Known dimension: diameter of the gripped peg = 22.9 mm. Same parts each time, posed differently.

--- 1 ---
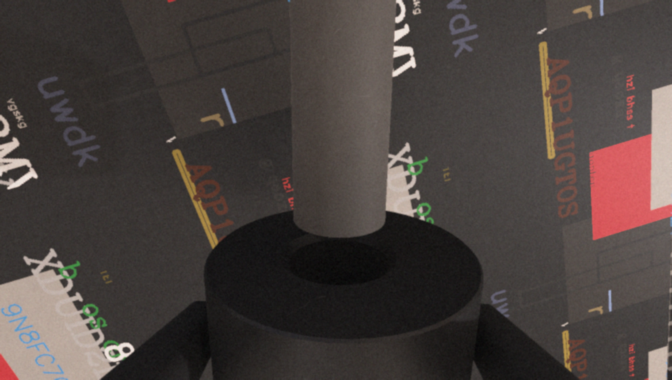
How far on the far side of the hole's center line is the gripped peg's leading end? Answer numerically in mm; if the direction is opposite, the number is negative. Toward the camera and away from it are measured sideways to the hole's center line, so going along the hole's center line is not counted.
0

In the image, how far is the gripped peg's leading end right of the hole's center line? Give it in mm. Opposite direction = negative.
0

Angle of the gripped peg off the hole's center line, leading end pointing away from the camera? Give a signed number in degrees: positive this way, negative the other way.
0.0

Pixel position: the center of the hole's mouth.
(338, 254)

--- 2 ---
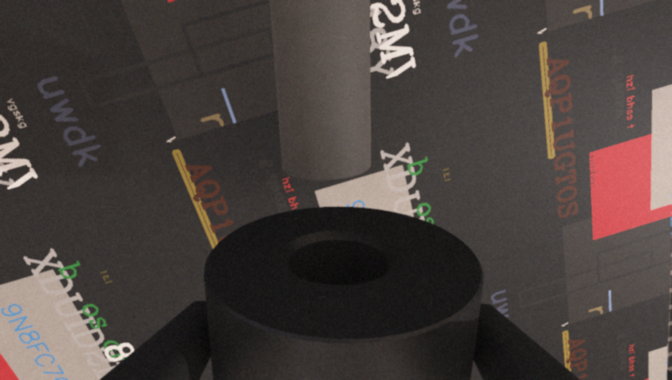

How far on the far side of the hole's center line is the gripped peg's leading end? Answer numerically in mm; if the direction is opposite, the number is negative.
+8

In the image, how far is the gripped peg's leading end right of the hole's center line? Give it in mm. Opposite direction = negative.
-3

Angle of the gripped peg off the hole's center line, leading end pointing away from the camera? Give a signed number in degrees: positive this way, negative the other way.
+1.1

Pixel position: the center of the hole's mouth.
(338, 254)

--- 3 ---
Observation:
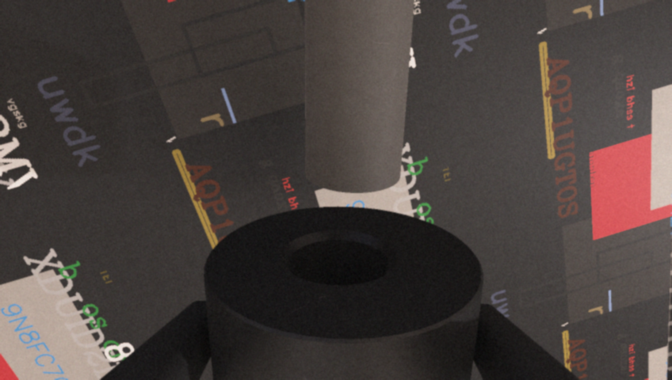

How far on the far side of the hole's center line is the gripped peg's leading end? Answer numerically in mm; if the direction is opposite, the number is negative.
0

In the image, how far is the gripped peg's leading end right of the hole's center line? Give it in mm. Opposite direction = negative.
+3

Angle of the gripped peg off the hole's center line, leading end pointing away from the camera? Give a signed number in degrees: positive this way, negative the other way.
+4.6

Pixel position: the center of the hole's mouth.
(338, 254)

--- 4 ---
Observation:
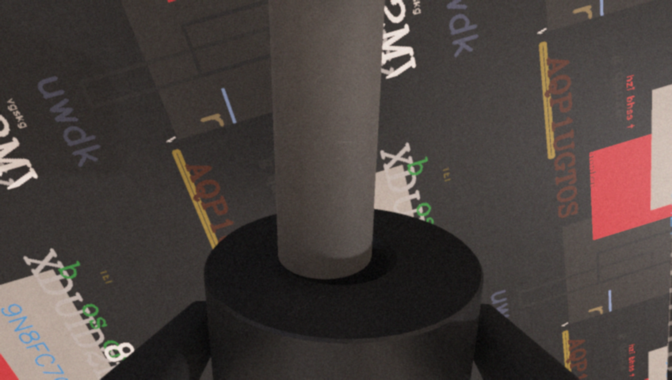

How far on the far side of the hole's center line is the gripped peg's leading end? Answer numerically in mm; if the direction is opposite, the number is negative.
-5

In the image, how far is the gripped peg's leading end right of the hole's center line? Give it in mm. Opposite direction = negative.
-3

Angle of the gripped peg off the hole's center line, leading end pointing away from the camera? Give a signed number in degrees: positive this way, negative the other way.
+4.2

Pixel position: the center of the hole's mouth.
(338, 254)

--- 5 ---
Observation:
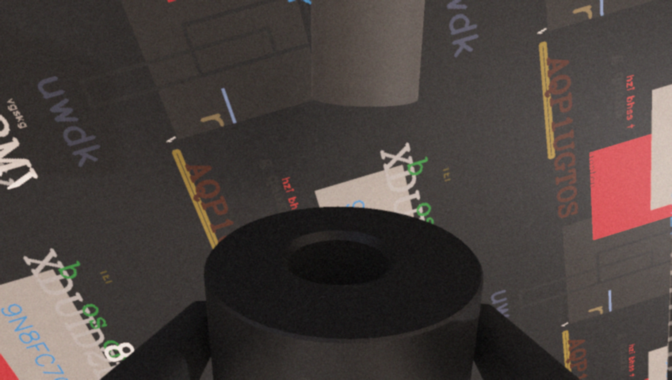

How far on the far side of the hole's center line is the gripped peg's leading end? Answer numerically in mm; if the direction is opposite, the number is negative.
-6

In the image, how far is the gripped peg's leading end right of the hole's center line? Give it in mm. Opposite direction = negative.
+5

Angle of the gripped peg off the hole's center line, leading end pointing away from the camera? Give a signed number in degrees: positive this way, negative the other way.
0.0

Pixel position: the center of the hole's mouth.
(338, 254)

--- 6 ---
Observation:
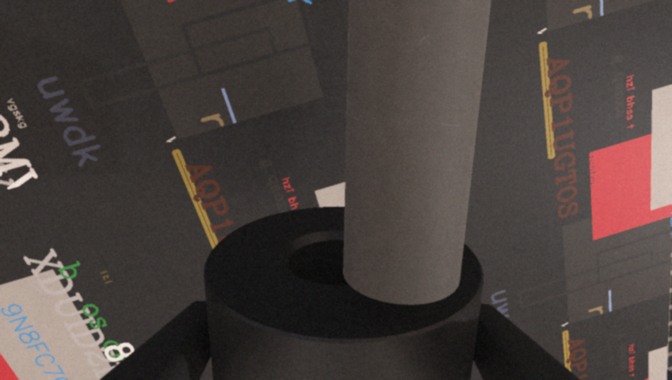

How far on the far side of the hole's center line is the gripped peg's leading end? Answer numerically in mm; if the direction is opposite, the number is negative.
-26

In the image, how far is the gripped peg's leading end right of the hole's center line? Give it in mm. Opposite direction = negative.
+14

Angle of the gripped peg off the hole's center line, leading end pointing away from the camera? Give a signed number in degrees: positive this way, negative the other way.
0.0

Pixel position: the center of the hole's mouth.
(338, 254)

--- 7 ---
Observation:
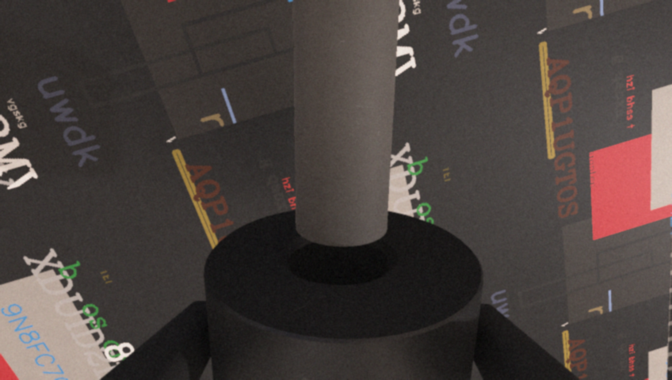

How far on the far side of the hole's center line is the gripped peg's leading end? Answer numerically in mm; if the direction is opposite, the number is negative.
0

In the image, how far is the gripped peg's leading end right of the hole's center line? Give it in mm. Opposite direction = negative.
+1

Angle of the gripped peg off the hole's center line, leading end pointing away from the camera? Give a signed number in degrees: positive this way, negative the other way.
0.0

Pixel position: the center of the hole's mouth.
(338, 254)

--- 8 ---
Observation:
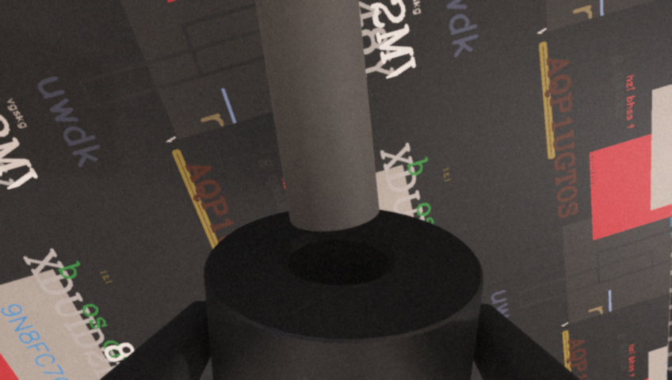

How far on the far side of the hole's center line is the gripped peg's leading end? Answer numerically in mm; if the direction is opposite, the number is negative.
+3

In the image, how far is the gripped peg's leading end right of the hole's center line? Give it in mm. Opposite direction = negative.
-1

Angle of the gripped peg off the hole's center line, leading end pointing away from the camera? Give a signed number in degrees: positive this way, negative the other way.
-1.8

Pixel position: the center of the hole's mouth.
(338, 254)
